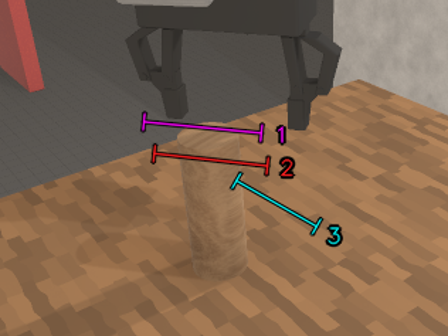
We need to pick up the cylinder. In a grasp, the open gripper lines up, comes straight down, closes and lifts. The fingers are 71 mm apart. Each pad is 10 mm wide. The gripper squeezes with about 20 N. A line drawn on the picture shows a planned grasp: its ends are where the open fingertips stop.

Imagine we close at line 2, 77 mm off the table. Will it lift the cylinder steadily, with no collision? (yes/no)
yes
